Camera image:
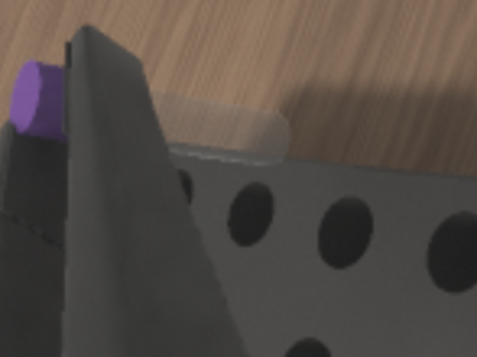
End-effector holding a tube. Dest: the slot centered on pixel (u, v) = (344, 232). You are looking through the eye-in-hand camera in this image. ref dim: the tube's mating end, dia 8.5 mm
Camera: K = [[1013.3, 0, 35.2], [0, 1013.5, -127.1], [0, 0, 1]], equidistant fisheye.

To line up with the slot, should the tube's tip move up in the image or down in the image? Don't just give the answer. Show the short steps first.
Tip at (275, 139), slot at (344, 232)
Gap along the axis ≈ 9.3 mm
Pushed straight in, it lands at (316, 153)
Its miss has a component of 67.2 px up in the image
Scale that way ≈ 6.45 px/mm
Offset = 67.2 / 6.45 = 10.4 mm
Final answer: Down

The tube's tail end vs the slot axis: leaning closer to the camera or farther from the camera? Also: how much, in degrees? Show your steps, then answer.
Tip at (275, 139)
30 mm back along its center line: (102, 111)
If it were straight, that would be at (120, 85)
The difference has a component of 10.8 px farther from the camera
At about 3.74 px/mm, that's 10.8 / 3.74 = 2.9 mm
Its tail end leans asin(2.9 / 30) = 6° that way, so its tip points closer to the camera
Final answer: 6° farther

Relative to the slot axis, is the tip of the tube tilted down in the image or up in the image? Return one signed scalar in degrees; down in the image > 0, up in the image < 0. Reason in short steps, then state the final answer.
Tip at (275, 139)
30 mm back along its center line: (102, 111)
If it were straight, that would be at (120, 85)
The difference has a component of 29.7 px down in the image
At about 7.14 px/mm, that's 29.7 / 7.14 = 4.2 mm
Its tail end leans asin(4.2 / 30) = 8° that way, so its tip points up in the image
Final answer: -8

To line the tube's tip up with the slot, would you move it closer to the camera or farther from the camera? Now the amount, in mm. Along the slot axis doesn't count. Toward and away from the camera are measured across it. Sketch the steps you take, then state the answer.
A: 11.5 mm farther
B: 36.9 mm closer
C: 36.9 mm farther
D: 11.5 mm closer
Tip at (275, 139), slot at (344, 232)
Gap along the axis ≈ 9.3 mm
Pushed straight in, it lands at (316, 153)
Its miss has a component of 51.3 px farther from the camera
Scale that way ≈ 4.47 px/mm
Offset = 51.3 / 4.47 = 11.5 mm
Final answer: D
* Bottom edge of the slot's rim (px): (332, 267)
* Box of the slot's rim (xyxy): [317, 196, 373, 269]
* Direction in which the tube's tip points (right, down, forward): [0.91, 0.25, 0.32]
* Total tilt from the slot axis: 10°
